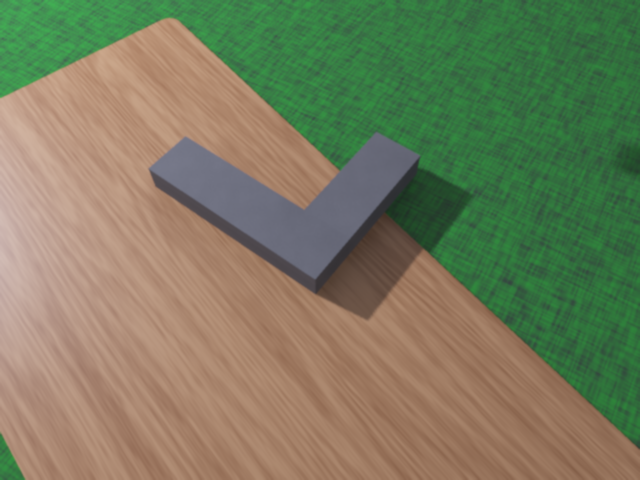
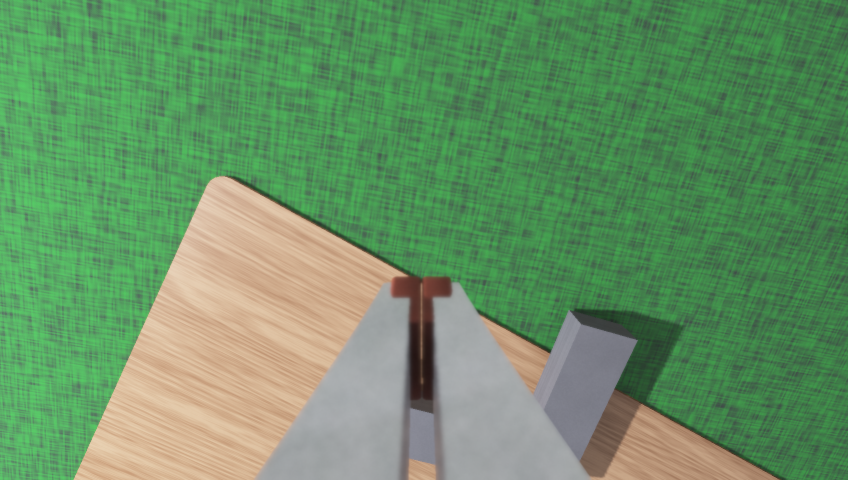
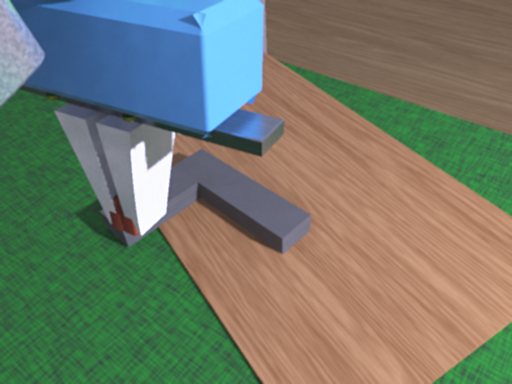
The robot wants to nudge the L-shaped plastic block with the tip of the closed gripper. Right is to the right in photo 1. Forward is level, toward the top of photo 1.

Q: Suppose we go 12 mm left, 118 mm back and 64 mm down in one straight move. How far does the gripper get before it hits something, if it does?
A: All the way
